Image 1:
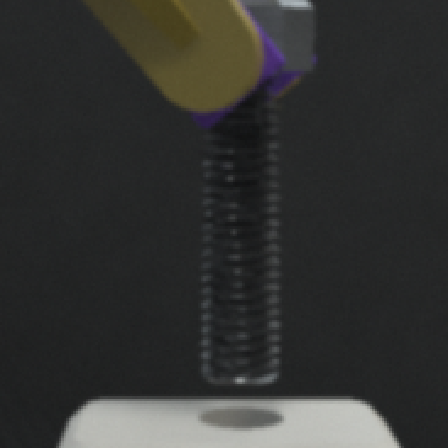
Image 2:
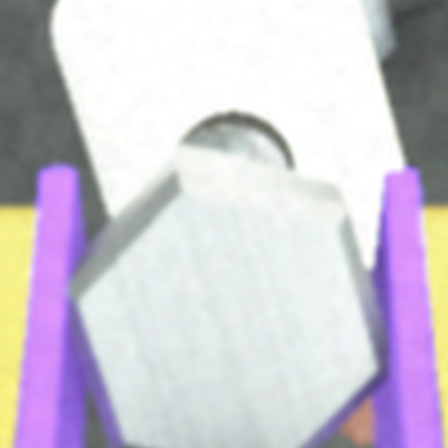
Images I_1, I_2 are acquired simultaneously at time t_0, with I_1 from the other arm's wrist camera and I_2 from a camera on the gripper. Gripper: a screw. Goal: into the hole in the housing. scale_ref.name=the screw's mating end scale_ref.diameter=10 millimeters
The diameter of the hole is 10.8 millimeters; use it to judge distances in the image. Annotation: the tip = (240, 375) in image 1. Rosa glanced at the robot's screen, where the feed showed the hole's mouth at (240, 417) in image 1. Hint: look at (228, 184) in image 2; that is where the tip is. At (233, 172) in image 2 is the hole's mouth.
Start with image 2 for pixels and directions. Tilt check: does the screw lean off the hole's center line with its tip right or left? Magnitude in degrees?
Left, 3°
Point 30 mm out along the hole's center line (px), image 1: (242, 178)
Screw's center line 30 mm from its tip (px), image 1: (240, 136)
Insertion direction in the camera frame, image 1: [0.00, 1.00, 0.03]
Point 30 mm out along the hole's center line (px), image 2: (215, 249)
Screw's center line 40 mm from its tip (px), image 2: (228, 304)
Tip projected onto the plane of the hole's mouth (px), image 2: (231, 174)
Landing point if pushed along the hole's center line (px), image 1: (240, 417)
